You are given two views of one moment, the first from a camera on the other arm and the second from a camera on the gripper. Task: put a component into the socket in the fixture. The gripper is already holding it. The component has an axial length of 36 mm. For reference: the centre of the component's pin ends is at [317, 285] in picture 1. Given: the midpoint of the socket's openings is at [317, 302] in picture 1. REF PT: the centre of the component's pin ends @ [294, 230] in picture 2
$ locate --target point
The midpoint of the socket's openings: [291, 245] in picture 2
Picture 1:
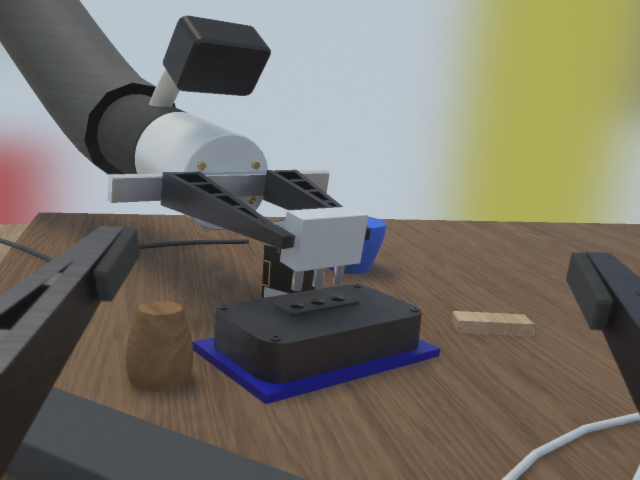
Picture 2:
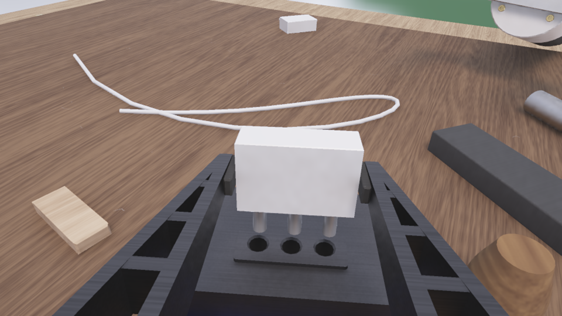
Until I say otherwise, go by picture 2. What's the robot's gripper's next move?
Swing the component's rear end 7° to the near side, pivoting on its leading end. Shift the component 0.8 mm left. Then push it straight in.
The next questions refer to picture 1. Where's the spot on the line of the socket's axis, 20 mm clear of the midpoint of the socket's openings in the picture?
[320, 261]
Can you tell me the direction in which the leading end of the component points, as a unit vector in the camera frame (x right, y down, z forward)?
[-0.14, 0.94, 0.31]
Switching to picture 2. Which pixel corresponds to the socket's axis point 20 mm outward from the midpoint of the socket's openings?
[293, 204]
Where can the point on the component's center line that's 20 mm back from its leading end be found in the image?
[296, 181]
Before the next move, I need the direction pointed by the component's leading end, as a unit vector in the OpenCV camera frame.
[-0.02, 0.88, 0.48]
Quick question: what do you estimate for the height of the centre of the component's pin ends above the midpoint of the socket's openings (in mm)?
8.0 mm
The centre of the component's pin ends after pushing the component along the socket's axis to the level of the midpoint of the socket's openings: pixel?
[293, 246]
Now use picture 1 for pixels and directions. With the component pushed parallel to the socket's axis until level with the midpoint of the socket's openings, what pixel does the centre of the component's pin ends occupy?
[316, 302]
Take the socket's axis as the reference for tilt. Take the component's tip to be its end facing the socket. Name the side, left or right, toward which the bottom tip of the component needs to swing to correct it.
right
